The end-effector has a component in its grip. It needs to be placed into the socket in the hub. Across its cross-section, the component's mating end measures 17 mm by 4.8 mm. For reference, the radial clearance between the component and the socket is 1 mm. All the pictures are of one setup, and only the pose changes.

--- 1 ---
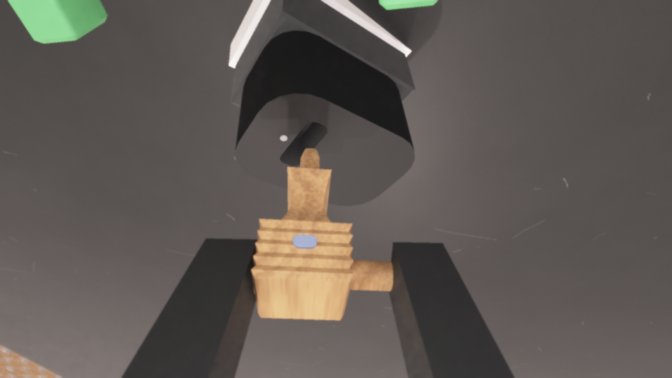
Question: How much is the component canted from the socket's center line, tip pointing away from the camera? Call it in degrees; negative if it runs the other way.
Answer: +2

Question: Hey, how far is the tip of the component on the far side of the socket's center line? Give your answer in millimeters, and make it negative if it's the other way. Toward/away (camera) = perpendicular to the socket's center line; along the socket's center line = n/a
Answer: -0.2

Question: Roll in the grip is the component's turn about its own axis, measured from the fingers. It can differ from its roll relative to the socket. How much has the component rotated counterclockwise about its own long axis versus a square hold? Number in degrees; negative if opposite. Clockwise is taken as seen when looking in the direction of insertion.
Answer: -3
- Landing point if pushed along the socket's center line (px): (309, 144)
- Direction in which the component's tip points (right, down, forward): [0.00, -0.77, 0.64]

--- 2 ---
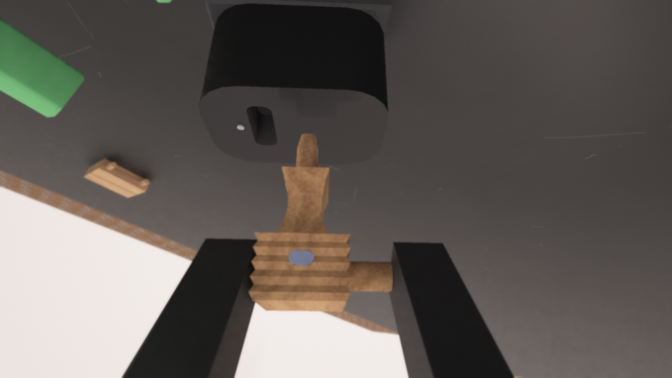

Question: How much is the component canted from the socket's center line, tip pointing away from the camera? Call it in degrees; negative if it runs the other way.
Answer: -2

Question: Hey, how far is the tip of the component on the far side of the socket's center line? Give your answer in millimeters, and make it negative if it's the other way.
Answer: -9.1

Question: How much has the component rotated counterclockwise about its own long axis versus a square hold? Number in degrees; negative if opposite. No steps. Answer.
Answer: 0
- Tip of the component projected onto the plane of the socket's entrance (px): (310, 112)
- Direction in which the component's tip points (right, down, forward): [0.01, -0.92, 0.39]

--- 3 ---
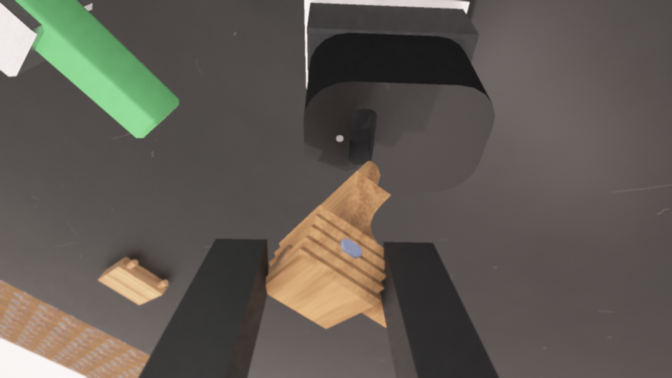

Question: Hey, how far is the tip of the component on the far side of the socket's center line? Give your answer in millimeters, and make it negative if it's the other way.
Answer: +7.8

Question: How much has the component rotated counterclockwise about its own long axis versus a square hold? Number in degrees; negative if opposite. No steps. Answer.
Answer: -31
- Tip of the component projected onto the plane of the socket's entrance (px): (360, 160)
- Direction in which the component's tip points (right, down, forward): [0.29, -0.68, 0.68]

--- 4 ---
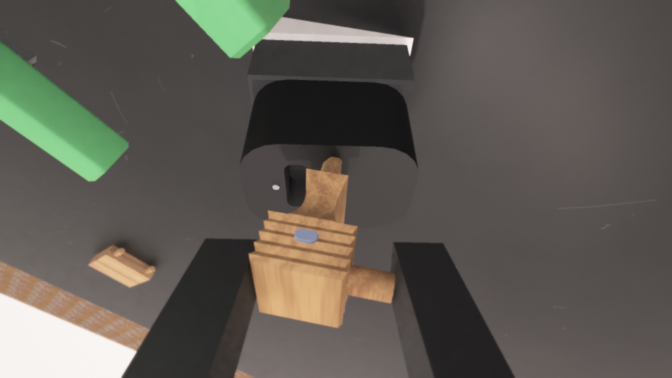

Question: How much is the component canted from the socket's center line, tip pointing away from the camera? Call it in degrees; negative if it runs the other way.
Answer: +6

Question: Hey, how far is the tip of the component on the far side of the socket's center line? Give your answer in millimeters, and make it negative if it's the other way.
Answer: -7.4

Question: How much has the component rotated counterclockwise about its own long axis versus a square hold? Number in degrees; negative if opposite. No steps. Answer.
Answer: -1
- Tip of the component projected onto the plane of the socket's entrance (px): (334, 171)
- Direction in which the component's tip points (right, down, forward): [0.18, -0.68, 0.71]

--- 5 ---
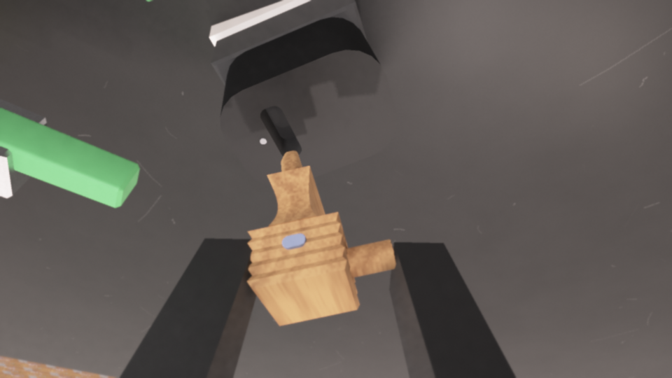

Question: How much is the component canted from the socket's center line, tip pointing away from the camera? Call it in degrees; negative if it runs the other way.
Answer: -8

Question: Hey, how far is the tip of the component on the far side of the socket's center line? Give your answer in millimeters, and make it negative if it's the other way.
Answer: +1.1

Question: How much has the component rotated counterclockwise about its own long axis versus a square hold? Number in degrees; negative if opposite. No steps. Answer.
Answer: +12
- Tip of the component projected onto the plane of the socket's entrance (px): (292, 135)
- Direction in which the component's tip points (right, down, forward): [-0.15, -0.75, 0.65]

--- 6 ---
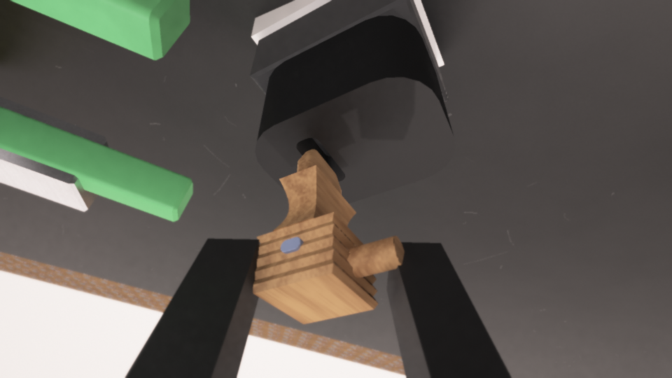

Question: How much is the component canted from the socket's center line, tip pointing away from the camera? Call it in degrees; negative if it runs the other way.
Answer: 0

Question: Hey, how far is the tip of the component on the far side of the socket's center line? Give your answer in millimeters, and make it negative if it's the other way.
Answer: -0.3

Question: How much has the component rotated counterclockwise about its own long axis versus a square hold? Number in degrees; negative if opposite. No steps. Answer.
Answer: +30
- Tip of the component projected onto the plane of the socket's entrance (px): (321, 161)
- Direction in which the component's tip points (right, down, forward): [-0.01, -0.77, 0.64]
